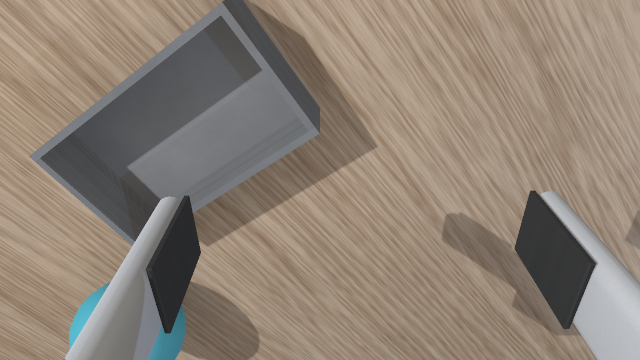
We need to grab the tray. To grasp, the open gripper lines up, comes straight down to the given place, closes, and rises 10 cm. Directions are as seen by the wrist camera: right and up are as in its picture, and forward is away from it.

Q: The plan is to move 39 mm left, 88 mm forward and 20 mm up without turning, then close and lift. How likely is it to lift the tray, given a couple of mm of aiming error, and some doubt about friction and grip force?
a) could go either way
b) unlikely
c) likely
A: b

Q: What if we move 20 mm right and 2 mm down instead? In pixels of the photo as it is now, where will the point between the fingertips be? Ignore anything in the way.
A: (422, 228)

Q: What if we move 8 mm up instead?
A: (357, 196)

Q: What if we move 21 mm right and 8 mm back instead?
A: (430, 225)

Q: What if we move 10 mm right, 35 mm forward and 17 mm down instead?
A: (374, 256)

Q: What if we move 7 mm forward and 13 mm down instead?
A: (355, 261)

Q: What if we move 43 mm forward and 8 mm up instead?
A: (348, 193)

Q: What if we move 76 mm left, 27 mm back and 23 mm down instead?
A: (61, 326)
